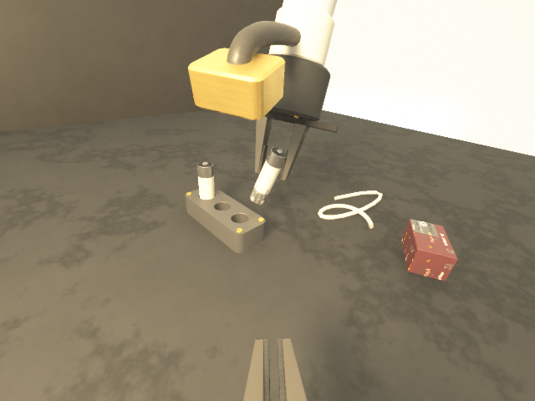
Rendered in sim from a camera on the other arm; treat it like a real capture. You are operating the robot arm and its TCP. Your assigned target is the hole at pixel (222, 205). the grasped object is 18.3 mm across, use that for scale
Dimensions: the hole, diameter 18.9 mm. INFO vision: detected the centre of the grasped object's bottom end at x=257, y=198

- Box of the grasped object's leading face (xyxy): [249, 193, 264, 204]
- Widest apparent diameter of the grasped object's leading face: 16 px
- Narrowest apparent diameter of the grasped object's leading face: 9 px
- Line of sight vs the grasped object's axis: 54°
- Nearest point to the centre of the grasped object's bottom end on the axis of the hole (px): x=222, y=198
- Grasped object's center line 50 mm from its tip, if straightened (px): x=259, y=158
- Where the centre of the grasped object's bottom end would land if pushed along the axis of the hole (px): x=256, y=205

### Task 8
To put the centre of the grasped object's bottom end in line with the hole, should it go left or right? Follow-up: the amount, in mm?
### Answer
Left, 40.0 mm

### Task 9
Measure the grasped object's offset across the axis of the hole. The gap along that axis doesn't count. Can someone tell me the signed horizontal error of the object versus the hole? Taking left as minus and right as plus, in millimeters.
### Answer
+40.0 mm

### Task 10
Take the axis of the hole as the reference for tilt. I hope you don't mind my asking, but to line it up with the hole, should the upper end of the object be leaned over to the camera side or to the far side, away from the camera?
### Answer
Far side

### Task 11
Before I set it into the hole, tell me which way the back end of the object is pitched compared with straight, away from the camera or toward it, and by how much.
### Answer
Toward the camera by 10°

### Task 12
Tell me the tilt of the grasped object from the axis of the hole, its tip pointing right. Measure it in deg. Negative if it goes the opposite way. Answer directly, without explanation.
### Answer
-17
